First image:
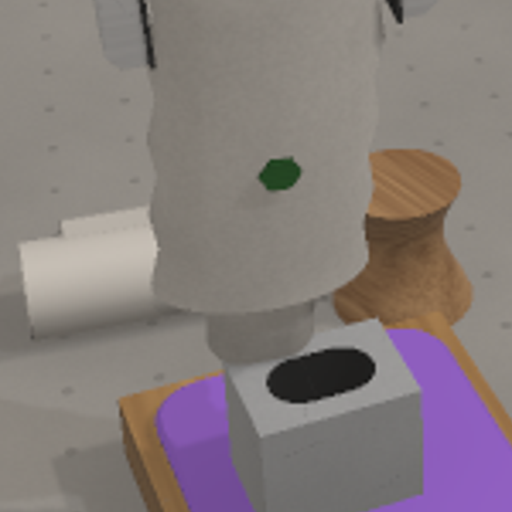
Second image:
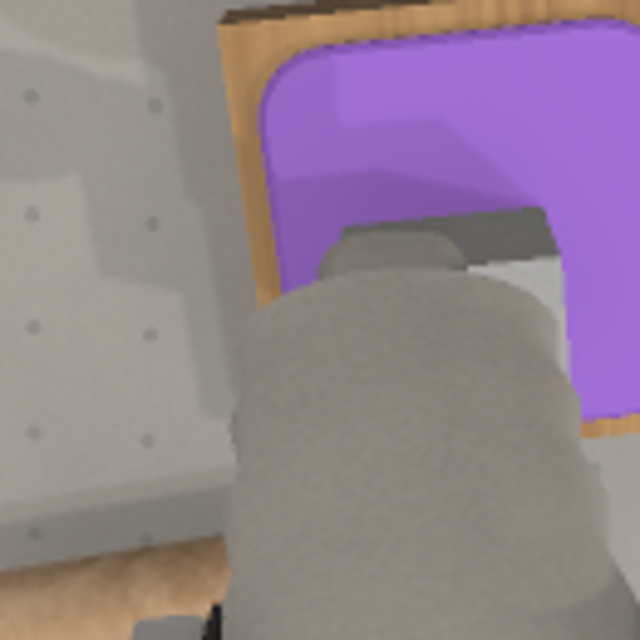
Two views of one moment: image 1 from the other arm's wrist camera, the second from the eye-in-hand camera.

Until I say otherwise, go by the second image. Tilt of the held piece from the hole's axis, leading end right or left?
left
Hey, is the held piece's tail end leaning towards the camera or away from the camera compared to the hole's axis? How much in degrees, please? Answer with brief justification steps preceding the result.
If it were straight, the held piece would be seen about 18° from end-on
It's seen about 28° from end-on
Its tail end leans 28 - 18 = 10° away from the camera, so its leading end points towards the camera
Answer: 10° away
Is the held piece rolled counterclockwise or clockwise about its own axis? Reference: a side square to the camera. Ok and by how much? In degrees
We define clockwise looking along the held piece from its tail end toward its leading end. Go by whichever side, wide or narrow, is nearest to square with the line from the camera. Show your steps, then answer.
Across its leading end, its midline runs from (321, 276) to (462, 268)
Square to the camera, that would run from (322, 279) to (462, 265)
So it's rolled about 3° clockwise
Answer: 3° clockwise
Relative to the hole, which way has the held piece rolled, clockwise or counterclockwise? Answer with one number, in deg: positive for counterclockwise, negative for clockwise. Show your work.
Across its leading end, its midline runs from (321, 276) to (462, 268)
Matched to the hole, that would run from (322, 280) to (462, 264)
So it's rolled about 4° clockwise
Answer: -4
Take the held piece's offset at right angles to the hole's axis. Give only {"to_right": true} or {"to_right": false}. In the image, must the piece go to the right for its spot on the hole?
{"to_right": true}
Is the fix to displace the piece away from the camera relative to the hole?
Yes
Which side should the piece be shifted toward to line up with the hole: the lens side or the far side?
the far side
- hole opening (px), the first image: (321, 374)
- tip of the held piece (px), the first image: (260, 337)
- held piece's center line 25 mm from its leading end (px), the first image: (263, 197)
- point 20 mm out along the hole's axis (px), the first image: (314, 248)
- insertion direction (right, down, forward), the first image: [-0.04, 0.85, 0.52]
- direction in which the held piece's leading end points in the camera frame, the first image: [-0.13, 0.77, 0.63]
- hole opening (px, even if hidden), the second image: (456, 348)
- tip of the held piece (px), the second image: (392, 272)
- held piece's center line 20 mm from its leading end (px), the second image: (403, 388)
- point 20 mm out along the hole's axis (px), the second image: (467, 436)
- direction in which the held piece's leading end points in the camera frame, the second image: [-0.08, -0.50, 0.86]
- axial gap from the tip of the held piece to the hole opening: 1.4 mm
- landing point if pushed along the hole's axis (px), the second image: (392, 267)
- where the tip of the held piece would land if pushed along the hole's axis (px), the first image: (260, 345)
